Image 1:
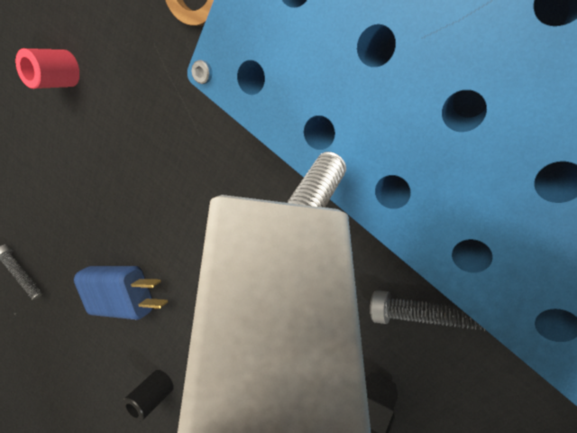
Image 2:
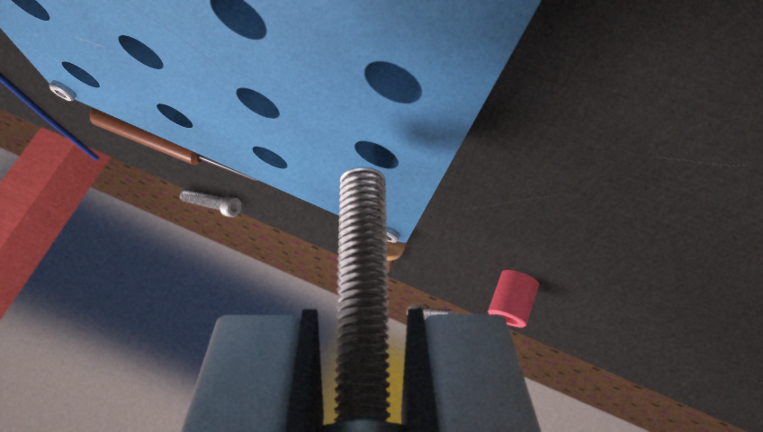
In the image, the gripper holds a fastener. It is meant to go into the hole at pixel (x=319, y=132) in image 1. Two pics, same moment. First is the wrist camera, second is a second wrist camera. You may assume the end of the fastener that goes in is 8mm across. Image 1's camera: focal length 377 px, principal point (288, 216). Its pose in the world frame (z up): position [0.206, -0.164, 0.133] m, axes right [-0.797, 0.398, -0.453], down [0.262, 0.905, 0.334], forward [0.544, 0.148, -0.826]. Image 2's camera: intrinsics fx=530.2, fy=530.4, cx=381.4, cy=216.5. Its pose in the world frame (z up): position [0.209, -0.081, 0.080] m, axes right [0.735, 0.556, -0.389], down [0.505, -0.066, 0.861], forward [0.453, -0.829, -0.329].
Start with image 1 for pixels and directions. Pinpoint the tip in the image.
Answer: (332, 164)
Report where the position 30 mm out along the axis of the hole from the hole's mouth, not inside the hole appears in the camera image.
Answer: (263, 154)
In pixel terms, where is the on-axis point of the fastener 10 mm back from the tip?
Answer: (315, 190)
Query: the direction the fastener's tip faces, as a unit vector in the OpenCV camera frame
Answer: [0.45, -0.69, 0.57]
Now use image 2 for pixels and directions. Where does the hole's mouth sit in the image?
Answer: (376, 155)
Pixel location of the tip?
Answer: (363, 178)
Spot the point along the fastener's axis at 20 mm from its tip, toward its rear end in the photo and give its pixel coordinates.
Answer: (362, 288)
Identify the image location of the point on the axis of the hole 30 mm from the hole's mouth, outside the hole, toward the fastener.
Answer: (309, 295)
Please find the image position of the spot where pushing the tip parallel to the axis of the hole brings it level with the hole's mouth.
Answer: (384, 133)
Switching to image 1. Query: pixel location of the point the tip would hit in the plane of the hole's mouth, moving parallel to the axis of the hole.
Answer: (344, 156)
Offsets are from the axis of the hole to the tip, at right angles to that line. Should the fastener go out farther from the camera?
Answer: Yes
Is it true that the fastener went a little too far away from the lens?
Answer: No
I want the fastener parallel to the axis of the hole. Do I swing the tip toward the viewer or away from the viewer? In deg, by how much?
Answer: 15° away
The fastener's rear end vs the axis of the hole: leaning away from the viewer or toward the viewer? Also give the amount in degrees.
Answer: 15° away
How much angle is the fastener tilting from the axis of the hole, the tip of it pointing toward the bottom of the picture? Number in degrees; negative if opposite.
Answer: -20
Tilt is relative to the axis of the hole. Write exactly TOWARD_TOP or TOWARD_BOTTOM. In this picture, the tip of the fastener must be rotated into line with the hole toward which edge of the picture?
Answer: TOWARD_BOTTOM
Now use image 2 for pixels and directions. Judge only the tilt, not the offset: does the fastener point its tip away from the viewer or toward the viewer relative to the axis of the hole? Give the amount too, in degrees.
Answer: 14° away
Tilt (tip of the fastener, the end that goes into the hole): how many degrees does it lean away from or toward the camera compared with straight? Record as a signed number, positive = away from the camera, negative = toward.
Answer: 14°
